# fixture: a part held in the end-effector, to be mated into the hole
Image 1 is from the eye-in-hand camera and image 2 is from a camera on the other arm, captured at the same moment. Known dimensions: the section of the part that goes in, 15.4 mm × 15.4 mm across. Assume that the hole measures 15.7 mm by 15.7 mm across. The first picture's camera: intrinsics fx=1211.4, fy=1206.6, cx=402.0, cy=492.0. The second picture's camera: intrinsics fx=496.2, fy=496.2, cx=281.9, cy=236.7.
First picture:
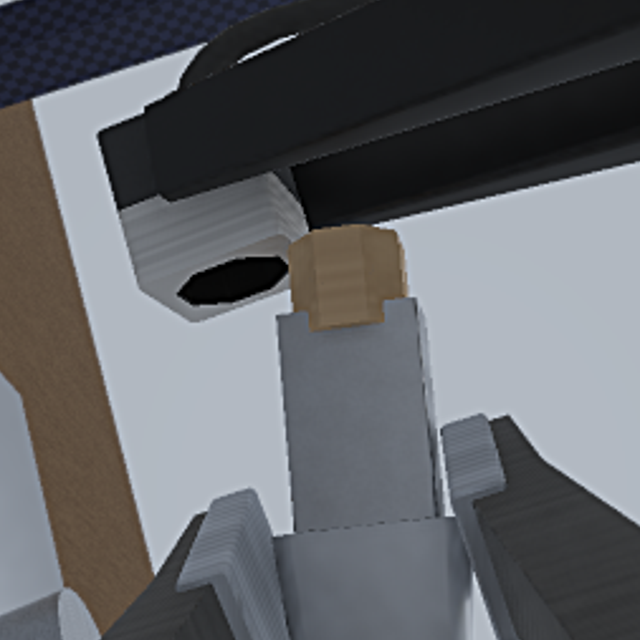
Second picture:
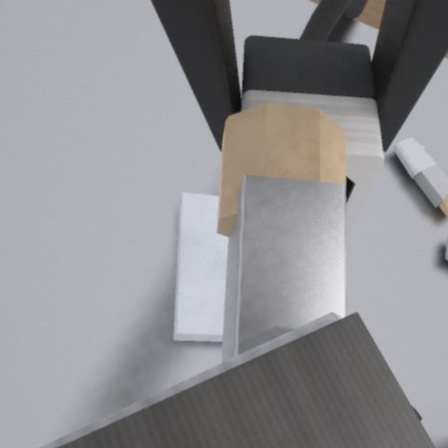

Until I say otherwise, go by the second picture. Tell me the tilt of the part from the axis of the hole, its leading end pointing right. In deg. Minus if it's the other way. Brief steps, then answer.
Leading end at (282, 133)
20 mm back along its center line: (278, 281)
If it were straight, that would be at (284, 271)
The difference has a component of 7.1 px left
At about 8.44 px/mm, that's 7.1 / 8.44 = 0.8 mm
Its rear end leans asin(0.8 / 20) = 2° that way, so its leading end points right
Answer: +2
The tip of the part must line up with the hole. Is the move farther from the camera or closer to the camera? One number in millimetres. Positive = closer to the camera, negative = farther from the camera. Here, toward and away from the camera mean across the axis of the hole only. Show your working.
The second picture: leading end at (282, 133), hole at (303, 192)
The first picture: leading end at (346, 244), hole at (234, 281)
Let g be the gap along the axis, d the offset away from the second picture's camera, and s the offset to the right in the second picture
s ≈ -3.0 mm
In the second picture it looks -7.9 mm out along the axis: 0.84 g + 0.54 d + 0.01 s = -7.9
In the first picture it looks 16.2 mm across the axis (right is positive): -0.92 d + 0.39 s = 16.2
Solving: g = 2.8 mm, d = -18.9 mm
Answer: -18.9
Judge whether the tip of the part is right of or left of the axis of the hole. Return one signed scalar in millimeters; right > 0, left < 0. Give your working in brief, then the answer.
Leading end at (282, 133), hole at (303, 192)
Gap along the axis ≈ 2.7 mm
Pushed straight in, it lands at (282, 117)
Its miss has a component of 19.6 px left
Scale that way ≈ 6.55 px/mm
Offset = 19.6 / 6.55 = 3.0 mm
Answer: -3.0
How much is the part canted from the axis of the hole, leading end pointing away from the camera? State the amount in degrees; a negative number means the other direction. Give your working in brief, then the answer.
If it were straight, the part would be seen about 51° from end-on
It's seen about 62° from end-on
Its rear end leans 62 - 51 = 11° farther from the camera, so its leading end points closer to the camera
Answer: -11
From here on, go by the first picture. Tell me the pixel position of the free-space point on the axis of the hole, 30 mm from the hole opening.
(290, 474)
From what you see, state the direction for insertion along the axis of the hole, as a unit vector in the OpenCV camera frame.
[-0.29, -0.95, 0.15]
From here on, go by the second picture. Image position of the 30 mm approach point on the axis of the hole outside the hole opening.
(310, 371)
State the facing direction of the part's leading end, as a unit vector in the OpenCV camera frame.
[0.02, -0.96, 0.28]
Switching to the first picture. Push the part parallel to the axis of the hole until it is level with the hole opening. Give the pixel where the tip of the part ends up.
(340, 226)
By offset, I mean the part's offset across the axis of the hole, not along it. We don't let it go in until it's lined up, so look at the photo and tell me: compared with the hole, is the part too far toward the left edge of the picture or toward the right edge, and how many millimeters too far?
Toward the right edge, 16.7 mm
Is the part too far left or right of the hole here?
right
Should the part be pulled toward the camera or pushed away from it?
pushed
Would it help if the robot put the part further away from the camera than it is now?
Yes
